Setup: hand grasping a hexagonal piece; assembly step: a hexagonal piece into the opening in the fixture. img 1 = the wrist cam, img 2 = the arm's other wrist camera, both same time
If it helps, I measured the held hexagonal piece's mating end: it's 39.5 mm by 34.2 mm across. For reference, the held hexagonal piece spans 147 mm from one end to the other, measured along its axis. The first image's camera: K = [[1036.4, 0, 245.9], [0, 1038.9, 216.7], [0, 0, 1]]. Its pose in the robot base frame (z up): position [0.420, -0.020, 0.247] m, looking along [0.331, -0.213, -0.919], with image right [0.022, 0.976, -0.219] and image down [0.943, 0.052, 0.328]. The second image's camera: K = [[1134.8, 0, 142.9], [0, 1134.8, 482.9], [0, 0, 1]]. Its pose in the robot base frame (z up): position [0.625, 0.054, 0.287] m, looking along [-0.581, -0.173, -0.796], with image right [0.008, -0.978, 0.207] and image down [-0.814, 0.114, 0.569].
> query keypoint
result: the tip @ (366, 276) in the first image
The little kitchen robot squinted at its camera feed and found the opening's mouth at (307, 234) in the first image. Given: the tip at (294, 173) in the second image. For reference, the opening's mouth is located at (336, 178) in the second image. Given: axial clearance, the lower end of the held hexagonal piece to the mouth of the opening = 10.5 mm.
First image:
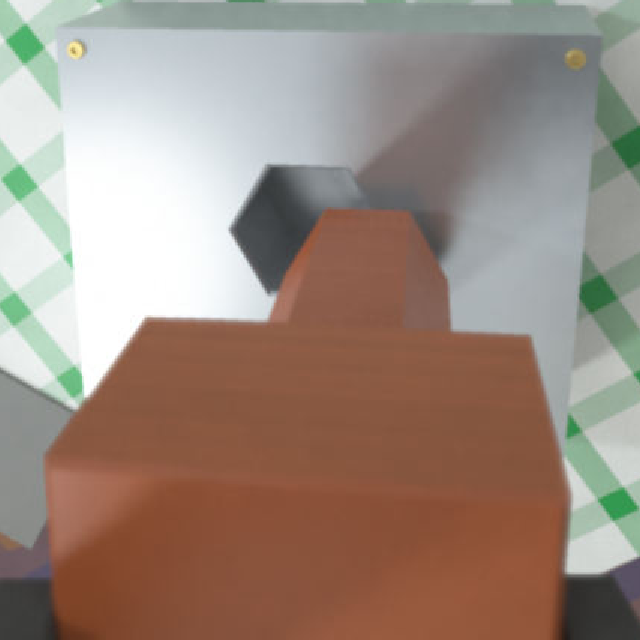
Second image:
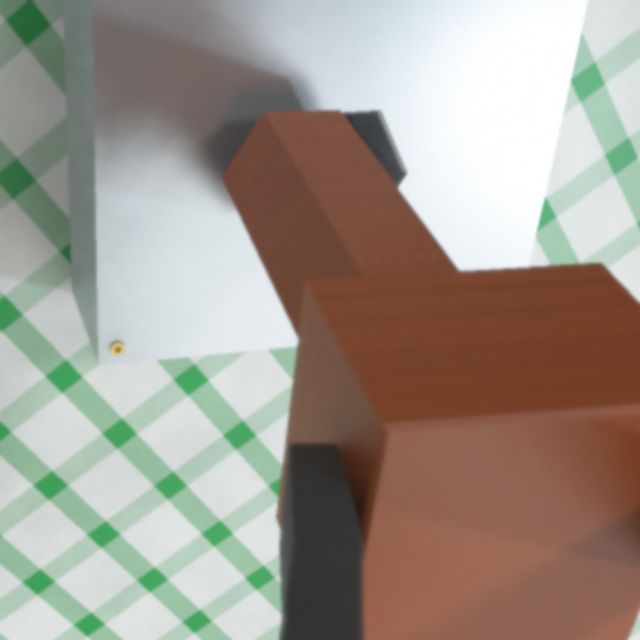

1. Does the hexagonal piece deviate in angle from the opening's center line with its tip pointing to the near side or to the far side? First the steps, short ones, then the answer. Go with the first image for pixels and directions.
Tip at (366, 276)
50 mm back along its center line: (352, 356)
If it were straight, that would be at (338, 370)
The difference has a component of 18.1 px to the near side
At about 4.43 px/mm, that's 18.1 / 4.43 = 4.1 mm
Its tail end leans asin(4.1 / 50) = 5° that way, so its tip points to the far side
Answer: far side
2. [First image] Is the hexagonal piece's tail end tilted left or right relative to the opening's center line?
right
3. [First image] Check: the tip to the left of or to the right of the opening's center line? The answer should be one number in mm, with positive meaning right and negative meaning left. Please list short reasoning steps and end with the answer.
Tip at (366, 276), opening at (307, 234)
Gap along the axis ≈ 10.5 mm
Pushed straight in, it lands at (370, 260)
Its miss has a component of 68.6 px right
Scale that way ≈ 3.93 px/mm
Offset = 68.6 / 3.93 = 17.5 mm
Answer: +17.5
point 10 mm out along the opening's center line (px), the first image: (300, 247)
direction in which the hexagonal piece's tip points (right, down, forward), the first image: [0.16, -0.27, 0.95]
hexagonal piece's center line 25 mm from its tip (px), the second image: (319, 216)
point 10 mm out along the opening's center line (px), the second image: (349, 191)
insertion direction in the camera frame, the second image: [-0.21, -0.57, 0.80]
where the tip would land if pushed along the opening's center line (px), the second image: (282, 159)
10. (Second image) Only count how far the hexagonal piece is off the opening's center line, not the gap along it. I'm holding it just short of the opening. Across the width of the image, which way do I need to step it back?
To the right.
